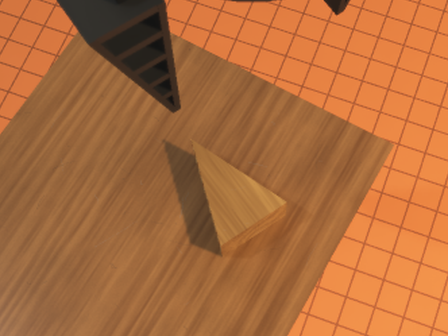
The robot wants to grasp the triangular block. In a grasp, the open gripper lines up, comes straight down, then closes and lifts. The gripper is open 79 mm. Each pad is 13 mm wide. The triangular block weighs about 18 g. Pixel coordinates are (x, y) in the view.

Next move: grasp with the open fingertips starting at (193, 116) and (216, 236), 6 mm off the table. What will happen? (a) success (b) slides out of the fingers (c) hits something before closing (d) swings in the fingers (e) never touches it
c
